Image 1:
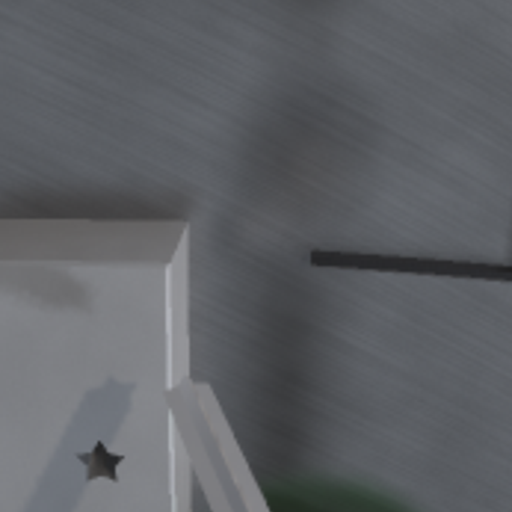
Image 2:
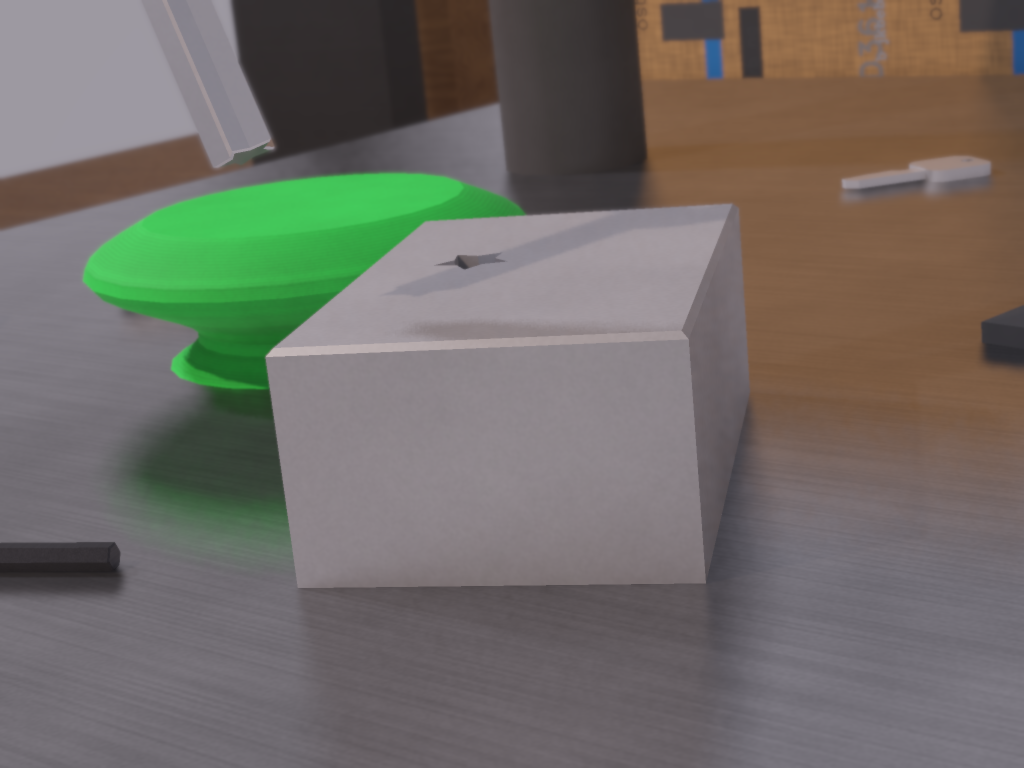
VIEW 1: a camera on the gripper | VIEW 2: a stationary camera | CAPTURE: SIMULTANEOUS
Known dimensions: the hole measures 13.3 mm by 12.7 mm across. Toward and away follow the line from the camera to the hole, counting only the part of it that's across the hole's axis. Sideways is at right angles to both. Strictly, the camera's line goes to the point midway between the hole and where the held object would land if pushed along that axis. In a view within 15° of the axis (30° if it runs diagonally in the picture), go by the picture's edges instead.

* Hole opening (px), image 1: [100, 463]
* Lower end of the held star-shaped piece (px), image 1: [185, 392]
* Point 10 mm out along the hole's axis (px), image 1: [93, 482]
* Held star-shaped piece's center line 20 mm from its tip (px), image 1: [211, 451]
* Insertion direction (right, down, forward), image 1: [-0.02, -0.47, 0.88]
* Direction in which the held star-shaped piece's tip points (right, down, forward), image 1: [-0.37, -0.64, 0.67]
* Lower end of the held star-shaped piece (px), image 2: [247, 155]
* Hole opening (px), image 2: [473, 260]
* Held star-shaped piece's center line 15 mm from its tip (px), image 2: [209, 68]
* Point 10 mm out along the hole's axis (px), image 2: [467, 204]
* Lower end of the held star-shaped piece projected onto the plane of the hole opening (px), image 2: [269, 316]
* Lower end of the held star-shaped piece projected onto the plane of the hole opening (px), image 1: [197, 347]
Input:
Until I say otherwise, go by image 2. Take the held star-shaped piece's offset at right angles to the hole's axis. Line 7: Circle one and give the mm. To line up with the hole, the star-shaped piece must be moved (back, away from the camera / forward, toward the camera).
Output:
Back, away from the camera, 24.6 mm
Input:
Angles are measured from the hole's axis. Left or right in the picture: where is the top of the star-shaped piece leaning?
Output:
Left
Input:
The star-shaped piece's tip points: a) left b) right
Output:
b
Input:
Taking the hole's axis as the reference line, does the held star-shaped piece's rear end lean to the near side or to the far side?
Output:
Far side
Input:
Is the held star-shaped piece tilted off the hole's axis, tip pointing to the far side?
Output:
No
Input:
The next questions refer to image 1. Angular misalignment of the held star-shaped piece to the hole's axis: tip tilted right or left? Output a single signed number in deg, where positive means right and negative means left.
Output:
-25
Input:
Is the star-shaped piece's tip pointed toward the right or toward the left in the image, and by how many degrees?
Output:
Toward the left, 25°
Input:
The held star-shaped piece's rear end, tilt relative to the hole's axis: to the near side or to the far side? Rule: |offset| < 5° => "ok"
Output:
Far side
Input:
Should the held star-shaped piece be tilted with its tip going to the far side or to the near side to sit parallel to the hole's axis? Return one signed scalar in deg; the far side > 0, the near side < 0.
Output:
7
